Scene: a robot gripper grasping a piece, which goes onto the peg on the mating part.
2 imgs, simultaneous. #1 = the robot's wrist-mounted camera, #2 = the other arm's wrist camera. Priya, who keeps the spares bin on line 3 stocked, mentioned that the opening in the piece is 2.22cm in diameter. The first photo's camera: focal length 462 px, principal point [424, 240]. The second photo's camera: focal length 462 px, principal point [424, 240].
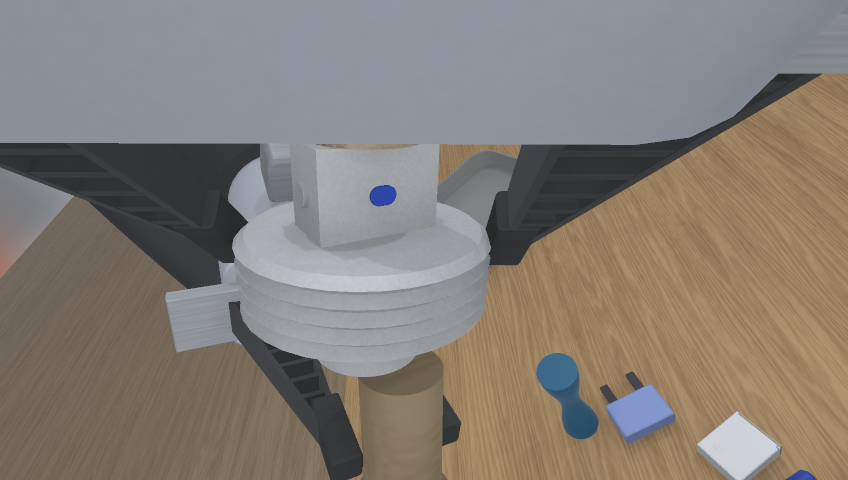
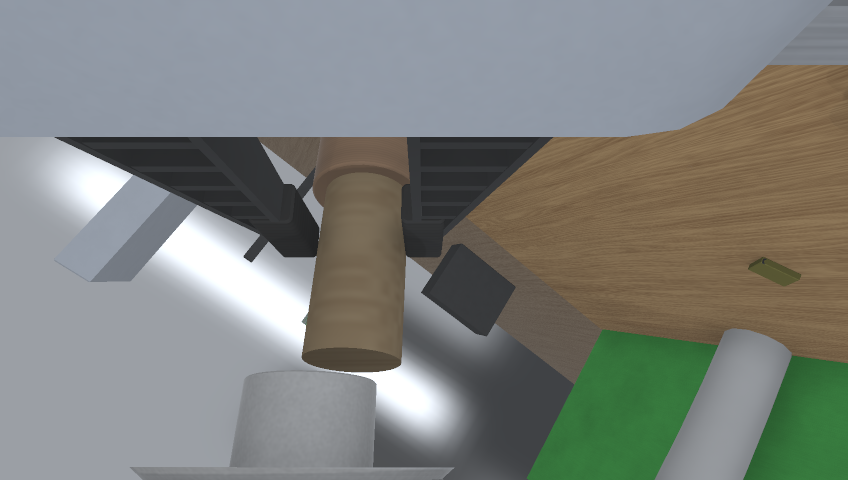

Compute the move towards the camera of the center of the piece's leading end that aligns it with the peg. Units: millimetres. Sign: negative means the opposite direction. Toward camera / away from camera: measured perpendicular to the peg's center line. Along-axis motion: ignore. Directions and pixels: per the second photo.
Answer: -3.8
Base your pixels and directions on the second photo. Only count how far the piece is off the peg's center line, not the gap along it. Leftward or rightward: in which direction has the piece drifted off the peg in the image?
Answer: Leftward
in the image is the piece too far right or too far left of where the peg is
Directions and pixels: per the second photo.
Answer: too far left
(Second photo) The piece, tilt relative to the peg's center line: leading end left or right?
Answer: left
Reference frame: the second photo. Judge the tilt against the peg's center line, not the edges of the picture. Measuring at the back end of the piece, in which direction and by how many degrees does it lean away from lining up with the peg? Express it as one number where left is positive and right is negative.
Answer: -1.6°
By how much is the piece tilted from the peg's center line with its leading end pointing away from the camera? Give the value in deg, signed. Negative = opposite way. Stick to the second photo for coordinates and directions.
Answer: -2.2
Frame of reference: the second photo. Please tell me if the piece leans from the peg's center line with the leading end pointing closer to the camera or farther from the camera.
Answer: closer
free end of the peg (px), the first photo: [400, 367]
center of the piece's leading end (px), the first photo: [367, 344]
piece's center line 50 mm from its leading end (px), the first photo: [365, 149]
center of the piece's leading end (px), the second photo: [312, 382]
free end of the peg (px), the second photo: [352, 361]
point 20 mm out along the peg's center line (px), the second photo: [342, 460]
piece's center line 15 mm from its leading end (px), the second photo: [303, 462]
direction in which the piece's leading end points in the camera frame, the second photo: [0.00, -0.90, 0.44]
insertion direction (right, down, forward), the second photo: [0.02, -0.88, 0.48]
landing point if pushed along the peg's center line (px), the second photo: [315, 354]
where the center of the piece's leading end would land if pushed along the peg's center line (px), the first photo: [368, 363]
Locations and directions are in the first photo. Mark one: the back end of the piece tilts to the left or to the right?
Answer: right
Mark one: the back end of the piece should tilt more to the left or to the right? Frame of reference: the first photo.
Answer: left
